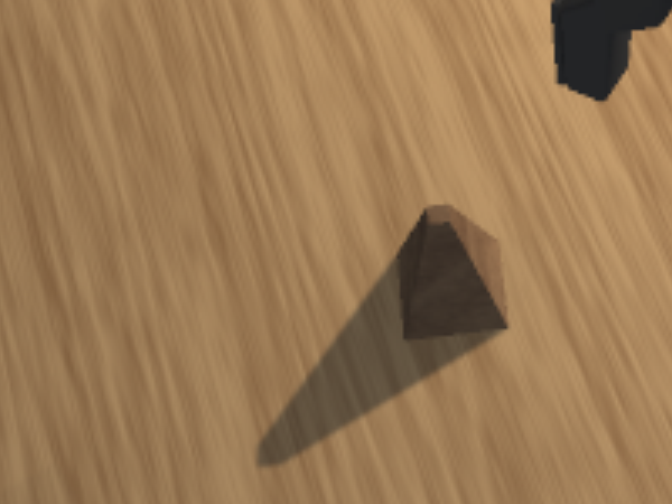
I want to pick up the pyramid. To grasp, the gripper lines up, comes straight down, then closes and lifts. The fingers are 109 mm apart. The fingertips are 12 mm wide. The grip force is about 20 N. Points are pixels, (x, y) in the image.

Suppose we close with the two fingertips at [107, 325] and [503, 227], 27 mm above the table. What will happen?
It's held firmly, and lifts cleanly.
